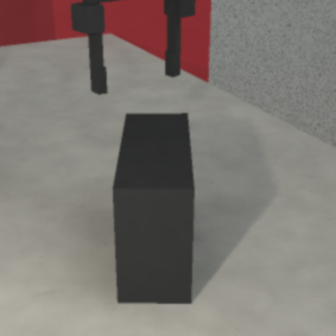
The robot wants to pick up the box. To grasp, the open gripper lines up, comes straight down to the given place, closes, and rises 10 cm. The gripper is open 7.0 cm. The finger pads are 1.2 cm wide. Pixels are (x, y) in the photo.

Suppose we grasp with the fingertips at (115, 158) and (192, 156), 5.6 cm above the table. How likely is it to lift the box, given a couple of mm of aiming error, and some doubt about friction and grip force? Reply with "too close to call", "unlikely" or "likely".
likely
